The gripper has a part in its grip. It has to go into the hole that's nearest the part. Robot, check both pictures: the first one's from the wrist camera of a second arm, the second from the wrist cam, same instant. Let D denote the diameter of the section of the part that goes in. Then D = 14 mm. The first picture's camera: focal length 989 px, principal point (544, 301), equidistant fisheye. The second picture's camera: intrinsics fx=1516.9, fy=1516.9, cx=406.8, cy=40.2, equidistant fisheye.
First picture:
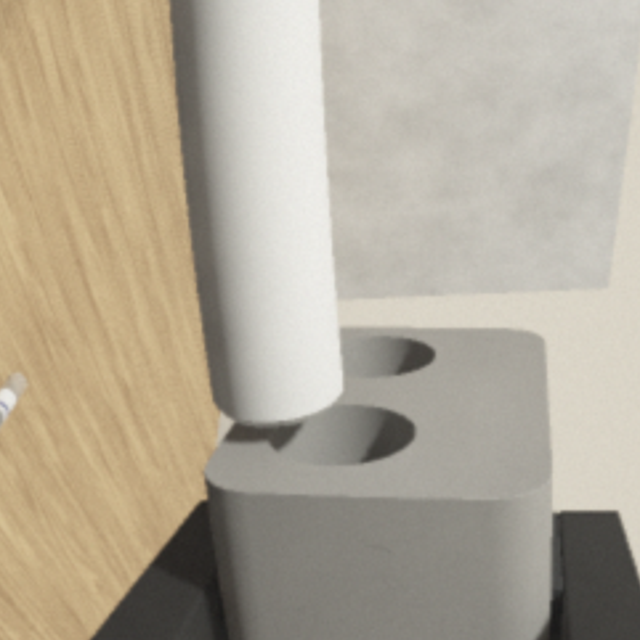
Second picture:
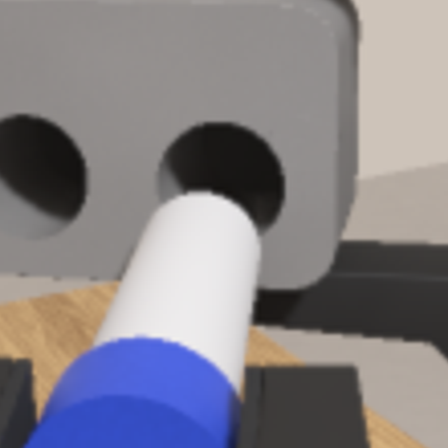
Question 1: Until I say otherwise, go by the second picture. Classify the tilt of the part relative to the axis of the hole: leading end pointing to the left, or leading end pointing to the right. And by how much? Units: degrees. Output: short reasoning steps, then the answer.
Leading end at (201, 249)
50 mm back along its center line: (155, 402)
If it were straight, that would be at (99, 394)
The difference has a component of 54.8 px to the right
At about 11.36 px/mm, that's 54.8 / 11.36 = 4.8 mm
Its back end leans asin(4.8 / 50) = 6° that way, so its leading end points to the left
So: Left, 6°
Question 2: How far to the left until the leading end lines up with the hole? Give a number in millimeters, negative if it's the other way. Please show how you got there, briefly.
Leading end at (201, 249), hole at (220, 185)
Gap along the axis ≈ 3.1 mm
Pushed straight in, it lands at (205, 242)
Its miss has a component of 16.2 px to the left
Scale that way ≈ 8.3 px/mm
Offset = 16.2 / 8.3 = 2.0 mm
So: -2.0
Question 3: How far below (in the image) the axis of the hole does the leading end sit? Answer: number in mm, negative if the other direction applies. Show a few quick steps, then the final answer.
Leading end at (201, 249), hole at (220, 185)
Gap along the axis ≈ 3.1 mm
Pushed straight in, it lands at (205, 242)
Its miss has a component of 57.3 px toward the bottom of the picture
Scale that way ≈ 8.21 px/mm
Offset = 57.3 / 8.21 = 7.0 mm
So: 7.0
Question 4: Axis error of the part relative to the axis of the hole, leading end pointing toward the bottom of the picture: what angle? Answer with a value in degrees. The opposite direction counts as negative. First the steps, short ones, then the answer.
Leading end at (201, 249)
50 mm back along its center line: (155, 402)
If it were straight, that would be at (99, 394)
The difference has a component of 6.8 px toward the bottom of the picture
At about 10.91 px/mm, that's 6.8 / 10.91 = 0.6 mm
Its back end leans asin(0.6 / 50) = 1° that way, so its leading end points toward the top of the picture
So: -1
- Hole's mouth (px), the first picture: (342, 433)
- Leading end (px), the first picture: (278, 397)
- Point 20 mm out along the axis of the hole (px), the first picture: (332, 245)
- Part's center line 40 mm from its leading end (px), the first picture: (244, 12)
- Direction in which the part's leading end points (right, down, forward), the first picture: [-0.01, 0.93, 0.38]
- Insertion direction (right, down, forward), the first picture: [-0.01, 0.96, 0.29]
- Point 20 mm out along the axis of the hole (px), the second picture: (189, 225)
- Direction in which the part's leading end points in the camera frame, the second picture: [-0.05, -0.13, 0.99]
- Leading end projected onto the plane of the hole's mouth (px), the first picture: (280, 424)
